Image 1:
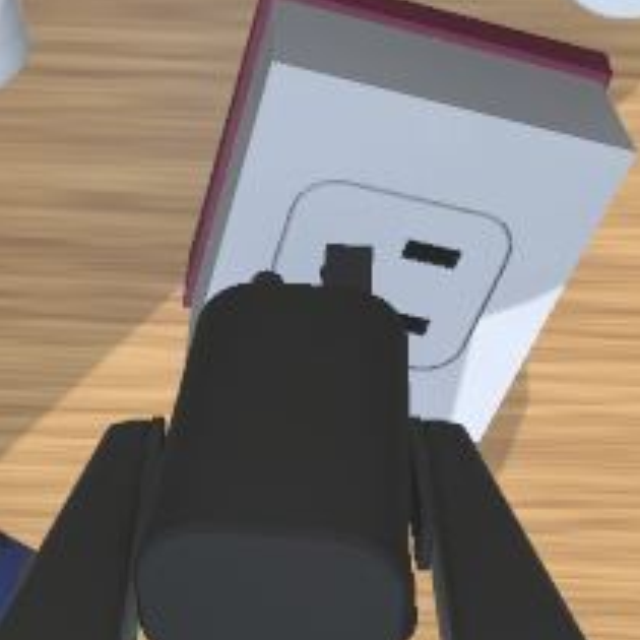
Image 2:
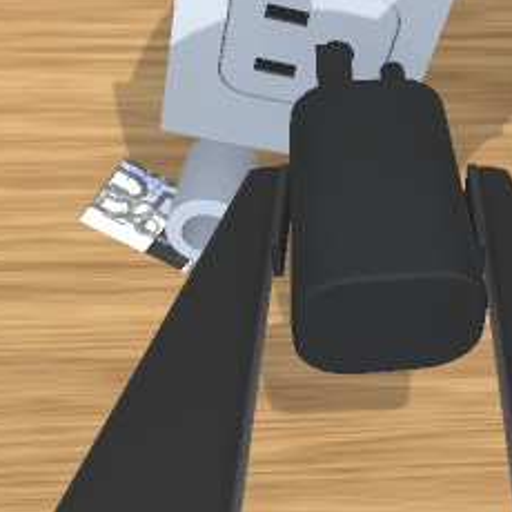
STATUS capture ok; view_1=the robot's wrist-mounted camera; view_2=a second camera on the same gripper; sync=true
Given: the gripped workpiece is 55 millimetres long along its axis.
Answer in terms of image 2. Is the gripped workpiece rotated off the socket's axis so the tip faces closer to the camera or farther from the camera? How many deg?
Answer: 1° closer
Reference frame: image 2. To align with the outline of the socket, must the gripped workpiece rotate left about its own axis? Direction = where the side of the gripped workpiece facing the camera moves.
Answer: No
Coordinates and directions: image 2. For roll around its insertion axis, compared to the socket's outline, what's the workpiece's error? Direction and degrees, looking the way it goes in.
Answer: Counterclockwise 15°
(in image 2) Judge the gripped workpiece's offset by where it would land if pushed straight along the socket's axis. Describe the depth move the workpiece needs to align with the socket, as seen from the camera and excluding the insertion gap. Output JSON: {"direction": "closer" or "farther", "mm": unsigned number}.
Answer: {"direction": "closer", "mm": 2}
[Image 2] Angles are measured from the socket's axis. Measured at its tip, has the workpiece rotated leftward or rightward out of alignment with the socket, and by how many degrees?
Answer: Leftward, 5°
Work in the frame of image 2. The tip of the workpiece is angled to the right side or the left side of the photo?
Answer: It is angled to the left side.
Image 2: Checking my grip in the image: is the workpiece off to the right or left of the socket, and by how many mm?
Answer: Right, 11 mm
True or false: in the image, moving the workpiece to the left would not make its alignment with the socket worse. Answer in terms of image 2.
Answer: True
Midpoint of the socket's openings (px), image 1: [382, 281]
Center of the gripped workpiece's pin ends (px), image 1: [310, 284]
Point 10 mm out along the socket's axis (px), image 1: [387, 326]
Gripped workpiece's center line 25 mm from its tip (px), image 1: [295, 405]
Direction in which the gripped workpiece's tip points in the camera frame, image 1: [0.09, -0.60, 0.80]
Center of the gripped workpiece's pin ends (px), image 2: [360, 71]
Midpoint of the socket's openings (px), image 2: [307, 47]
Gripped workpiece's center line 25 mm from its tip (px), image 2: [371, 167]
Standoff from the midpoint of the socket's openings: 4 mm
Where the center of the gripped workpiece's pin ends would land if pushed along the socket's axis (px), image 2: [361, 58]
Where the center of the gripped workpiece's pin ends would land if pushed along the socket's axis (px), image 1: [310, 267]
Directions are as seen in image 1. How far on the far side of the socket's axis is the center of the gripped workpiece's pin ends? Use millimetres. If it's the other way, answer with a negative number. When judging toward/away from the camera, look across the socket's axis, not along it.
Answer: -4
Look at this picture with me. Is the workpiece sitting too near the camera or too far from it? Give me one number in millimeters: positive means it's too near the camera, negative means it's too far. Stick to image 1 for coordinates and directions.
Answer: +4 mm
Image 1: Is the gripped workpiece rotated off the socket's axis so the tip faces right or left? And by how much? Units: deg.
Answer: 5° right
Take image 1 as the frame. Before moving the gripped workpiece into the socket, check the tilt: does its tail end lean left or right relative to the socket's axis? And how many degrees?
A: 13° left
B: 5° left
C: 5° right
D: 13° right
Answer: B
